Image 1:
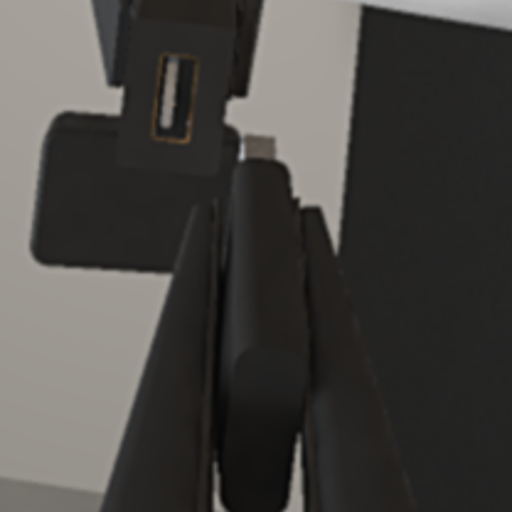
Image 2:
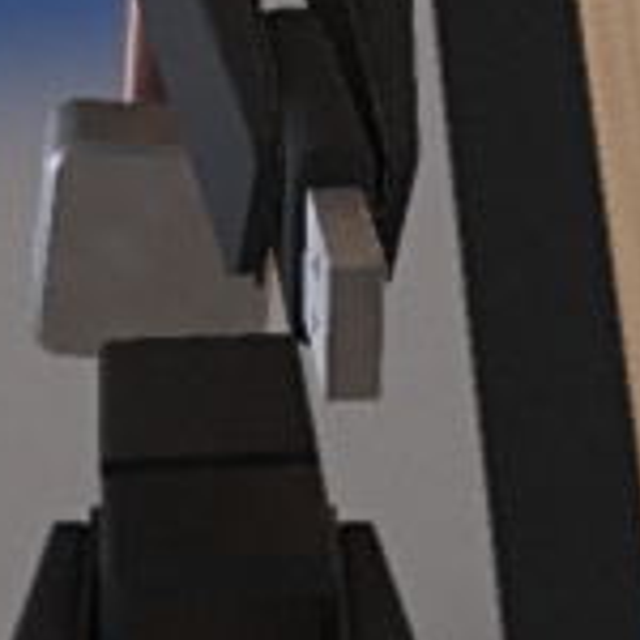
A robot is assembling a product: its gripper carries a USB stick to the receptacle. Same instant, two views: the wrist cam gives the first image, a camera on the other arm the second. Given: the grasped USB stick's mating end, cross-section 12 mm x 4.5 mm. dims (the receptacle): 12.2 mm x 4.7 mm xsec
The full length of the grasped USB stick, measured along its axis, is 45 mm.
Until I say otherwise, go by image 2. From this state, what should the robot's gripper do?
Tilt the USB stick's tail end 2 deg closer to the camera, pivoting on its tip. Shift the USB stick 13.2 mm left and 6.2 mm farther from the camera. Then slide it straight in.

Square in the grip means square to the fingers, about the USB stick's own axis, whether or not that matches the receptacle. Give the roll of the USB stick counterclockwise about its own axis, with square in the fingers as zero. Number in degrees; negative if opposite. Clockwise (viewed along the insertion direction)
-7

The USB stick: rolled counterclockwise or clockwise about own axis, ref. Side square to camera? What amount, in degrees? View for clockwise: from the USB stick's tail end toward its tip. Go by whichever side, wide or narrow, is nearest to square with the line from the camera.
15 deg counterclockwise
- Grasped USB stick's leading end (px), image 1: (254, 175)
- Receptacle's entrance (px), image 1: (175, 98)
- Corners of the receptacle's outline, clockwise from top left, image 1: (163, 55), (196, 58), (187, 140), (153, 136)
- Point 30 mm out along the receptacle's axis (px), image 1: (157, 228)
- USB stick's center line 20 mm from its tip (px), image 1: (256, 264)
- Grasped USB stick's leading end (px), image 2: (355, 334)
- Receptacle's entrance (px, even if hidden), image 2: (199, 463)
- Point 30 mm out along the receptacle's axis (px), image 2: (180, 244)
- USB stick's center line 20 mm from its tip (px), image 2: (319, 205)
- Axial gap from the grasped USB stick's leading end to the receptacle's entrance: 3.7 mm
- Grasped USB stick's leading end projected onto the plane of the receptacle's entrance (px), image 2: (362, 364)
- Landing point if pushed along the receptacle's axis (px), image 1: (253, 161)
